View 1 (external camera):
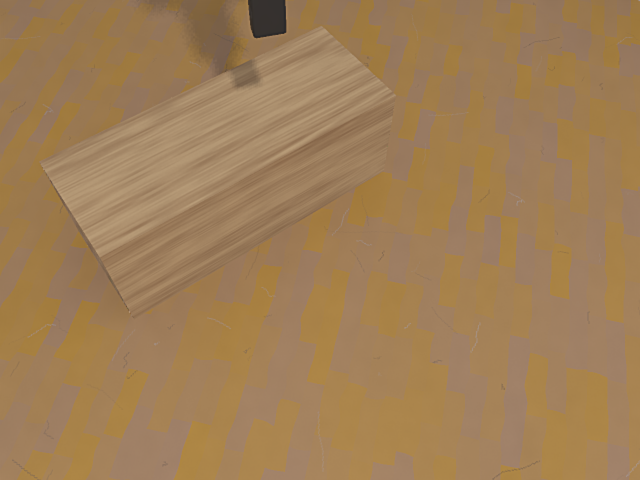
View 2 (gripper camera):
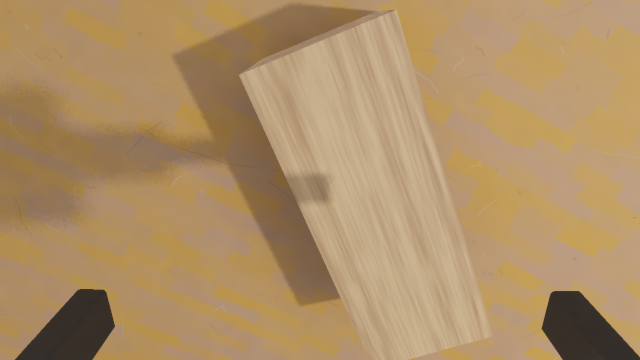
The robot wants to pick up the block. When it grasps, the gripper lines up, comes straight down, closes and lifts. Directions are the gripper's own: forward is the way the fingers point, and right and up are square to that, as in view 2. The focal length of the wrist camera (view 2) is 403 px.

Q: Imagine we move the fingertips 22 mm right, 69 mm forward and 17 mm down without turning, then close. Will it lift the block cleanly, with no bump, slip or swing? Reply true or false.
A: false

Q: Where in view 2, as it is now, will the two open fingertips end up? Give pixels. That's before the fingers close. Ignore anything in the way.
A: (260, 225) and (505, 226)

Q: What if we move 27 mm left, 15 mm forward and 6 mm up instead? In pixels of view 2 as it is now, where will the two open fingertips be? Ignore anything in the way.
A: (32, 249) and (410, 250)
